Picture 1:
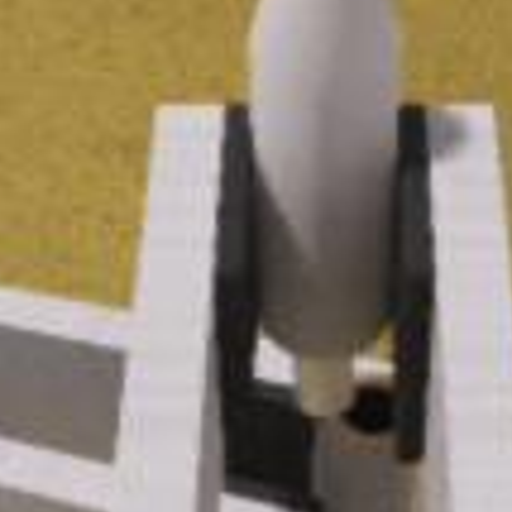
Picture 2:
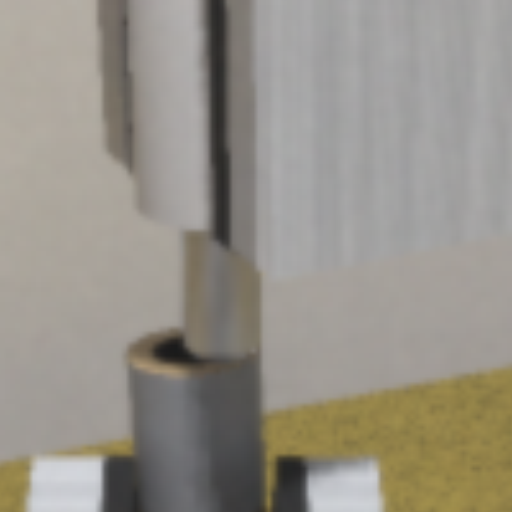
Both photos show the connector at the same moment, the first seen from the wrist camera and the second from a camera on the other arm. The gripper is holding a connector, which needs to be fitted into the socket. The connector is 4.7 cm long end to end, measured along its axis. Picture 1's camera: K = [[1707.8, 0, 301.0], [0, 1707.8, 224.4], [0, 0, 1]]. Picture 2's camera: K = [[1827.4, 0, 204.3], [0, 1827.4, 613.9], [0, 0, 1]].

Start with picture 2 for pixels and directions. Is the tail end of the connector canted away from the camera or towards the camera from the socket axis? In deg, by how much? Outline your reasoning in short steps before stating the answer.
If it were straight, the connector would be seen about 69° from end-on
It's seen about 65° from end-on
Its tail end leans 69 - 65 = 4° towards the camera, so its tip points away from the camera
So: Towards, 4°

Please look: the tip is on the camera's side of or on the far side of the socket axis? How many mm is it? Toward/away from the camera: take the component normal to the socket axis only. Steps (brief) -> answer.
Picture 2: tip at [222, 351], socket at [193, 350]
Picture 1: tip at [323, 399], socket at [372, 409]
Let g be the gap along the axis, d the offset away from picture 2's camera, and s the offset to the right in picture 2
s ≈ 2.1 mm
In picture 2 it looks -0.2 mm out along the axis: 0.93 g + 0.36 d = -0.2
In picture 1 it looks -4.5 mm across the axis (right is positive): 0.96 d - 0.29 s = -4.5
Solving: g = 1.4 mm, d = -4.1 mm
So: Camera's side, 4.1 mm
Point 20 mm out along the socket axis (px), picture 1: [393, 250]
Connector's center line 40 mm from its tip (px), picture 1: [325, 40]
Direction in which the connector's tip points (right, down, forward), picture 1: [0.01, 0.74, 0.67]
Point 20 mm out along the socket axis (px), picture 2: [177, 71]
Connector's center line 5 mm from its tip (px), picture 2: [221, 284]
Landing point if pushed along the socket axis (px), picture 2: [223, 369]
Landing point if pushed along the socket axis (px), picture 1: [322, 409]
